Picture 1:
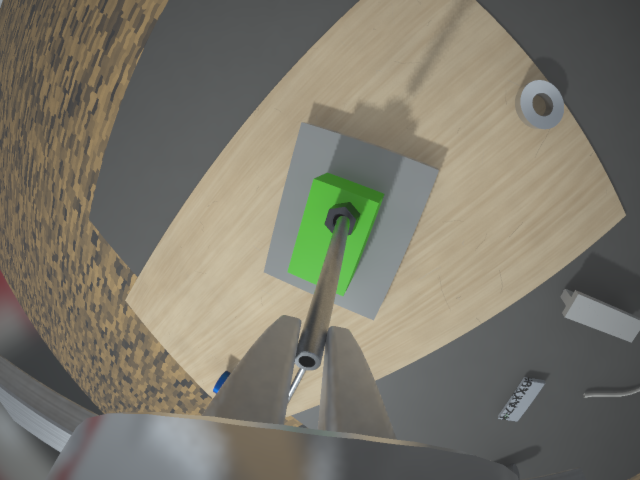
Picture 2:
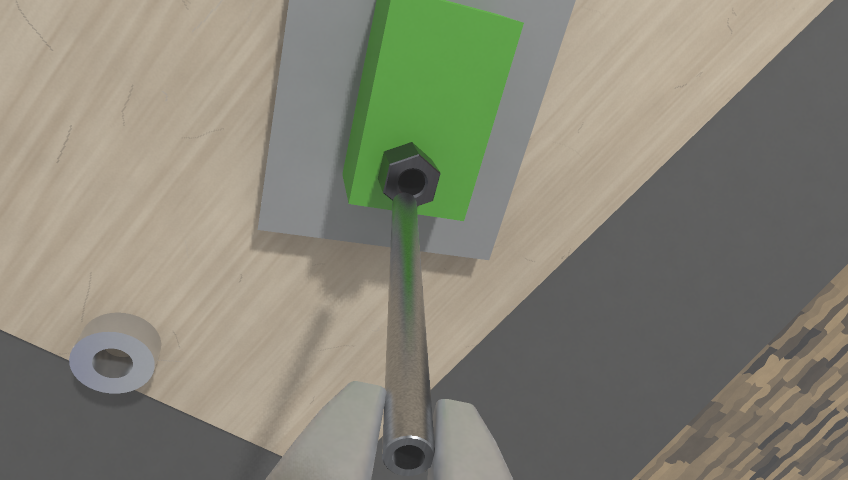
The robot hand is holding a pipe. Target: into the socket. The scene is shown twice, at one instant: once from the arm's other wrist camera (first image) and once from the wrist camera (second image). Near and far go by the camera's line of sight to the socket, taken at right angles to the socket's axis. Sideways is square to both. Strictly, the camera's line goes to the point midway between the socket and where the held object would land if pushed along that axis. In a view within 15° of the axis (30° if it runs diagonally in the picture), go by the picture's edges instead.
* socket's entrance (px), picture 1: (339, 222)
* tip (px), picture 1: (343, 222)
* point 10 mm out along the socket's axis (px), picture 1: (334, 227)
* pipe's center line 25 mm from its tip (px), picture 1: (338, 242)
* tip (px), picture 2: (404, 204)
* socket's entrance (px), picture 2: (412, 183)
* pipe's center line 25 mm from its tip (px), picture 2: (405, 238)
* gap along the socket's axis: 8 mm
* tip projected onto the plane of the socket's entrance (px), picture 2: (399, 193)
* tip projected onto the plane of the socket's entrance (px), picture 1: (347, 218)
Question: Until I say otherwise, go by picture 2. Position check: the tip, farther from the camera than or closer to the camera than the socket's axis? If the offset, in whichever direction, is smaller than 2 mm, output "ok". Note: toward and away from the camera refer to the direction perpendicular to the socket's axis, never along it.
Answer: ok
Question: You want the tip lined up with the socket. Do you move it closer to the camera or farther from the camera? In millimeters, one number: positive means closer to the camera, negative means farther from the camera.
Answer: 1
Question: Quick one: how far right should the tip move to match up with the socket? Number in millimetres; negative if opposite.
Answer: 5
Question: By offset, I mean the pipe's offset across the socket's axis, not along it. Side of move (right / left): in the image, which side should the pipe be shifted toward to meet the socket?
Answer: Right
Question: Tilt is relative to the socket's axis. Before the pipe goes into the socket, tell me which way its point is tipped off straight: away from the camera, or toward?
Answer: Away
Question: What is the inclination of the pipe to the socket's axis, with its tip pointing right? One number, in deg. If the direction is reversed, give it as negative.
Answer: 7
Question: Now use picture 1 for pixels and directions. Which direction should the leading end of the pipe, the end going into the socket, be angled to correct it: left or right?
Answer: right
